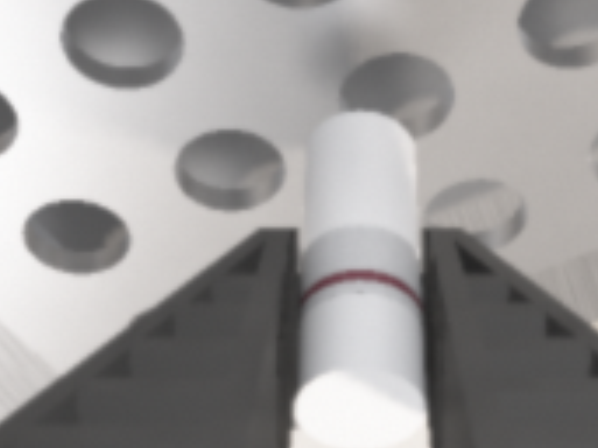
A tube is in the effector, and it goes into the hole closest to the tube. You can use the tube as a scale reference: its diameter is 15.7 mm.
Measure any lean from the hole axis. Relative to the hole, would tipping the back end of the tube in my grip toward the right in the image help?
Yes
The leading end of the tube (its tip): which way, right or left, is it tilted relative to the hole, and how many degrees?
Right, 3°
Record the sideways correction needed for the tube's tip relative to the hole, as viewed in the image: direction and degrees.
Left, 3°
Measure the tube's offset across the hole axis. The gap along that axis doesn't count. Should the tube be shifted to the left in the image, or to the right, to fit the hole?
It should be shifted to the right.
